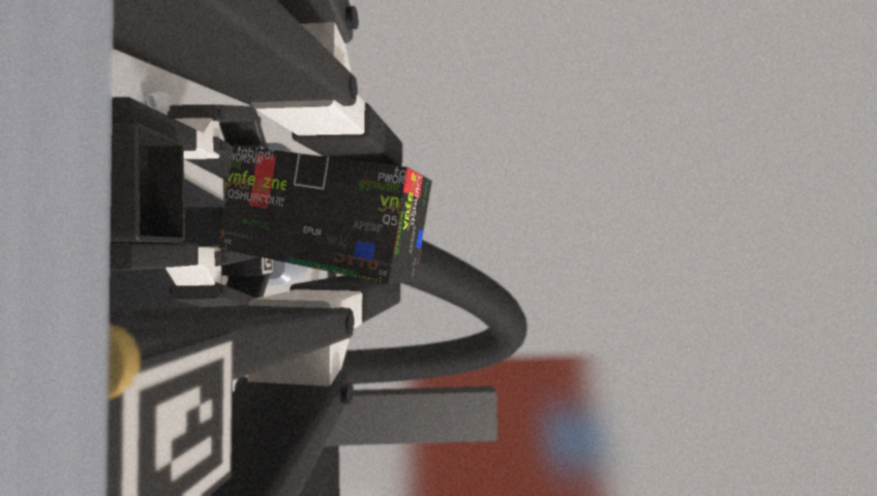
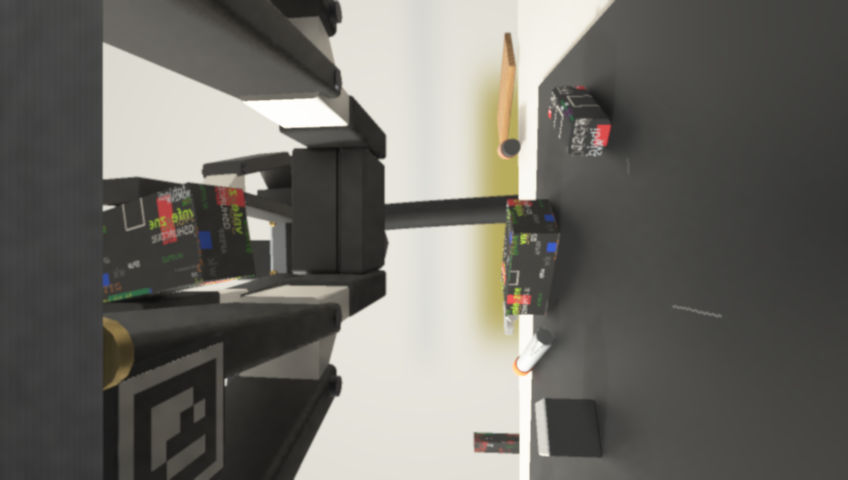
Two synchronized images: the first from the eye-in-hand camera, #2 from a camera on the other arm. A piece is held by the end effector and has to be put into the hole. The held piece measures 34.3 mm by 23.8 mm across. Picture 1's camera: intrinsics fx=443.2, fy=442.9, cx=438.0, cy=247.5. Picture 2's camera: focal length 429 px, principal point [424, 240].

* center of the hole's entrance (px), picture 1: [162, 187]
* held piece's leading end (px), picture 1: [250, 200]
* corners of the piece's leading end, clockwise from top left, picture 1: [232, 144], [278, 159], [264, 249], [217, 248]
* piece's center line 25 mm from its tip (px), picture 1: [311, 211]
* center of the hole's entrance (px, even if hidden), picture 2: [308, 213]
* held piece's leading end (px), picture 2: [224, 231]
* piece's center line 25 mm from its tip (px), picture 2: [177, 244]
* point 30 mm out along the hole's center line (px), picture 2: [226, 214]
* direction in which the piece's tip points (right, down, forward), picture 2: [0.90, -0.19, -0.38]
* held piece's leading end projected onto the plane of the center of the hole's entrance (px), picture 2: [314, 231]
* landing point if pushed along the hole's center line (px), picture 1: [154, 202]
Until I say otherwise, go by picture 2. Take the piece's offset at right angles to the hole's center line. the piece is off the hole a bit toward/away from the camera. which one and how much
away, 4.7 mm
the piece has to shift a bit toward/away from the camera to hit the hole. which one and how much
toward, 4.7 mm
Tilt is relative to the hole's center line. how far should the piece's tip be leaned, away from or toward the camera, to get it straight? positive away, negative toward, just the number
+16°
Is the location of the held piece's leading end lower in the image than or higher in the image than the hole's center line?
lower
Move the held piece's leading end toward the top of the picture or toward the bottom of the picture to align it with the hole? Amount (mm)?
6.1 mm up
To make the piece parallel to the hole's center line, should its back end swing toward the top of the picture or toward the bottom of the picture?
up
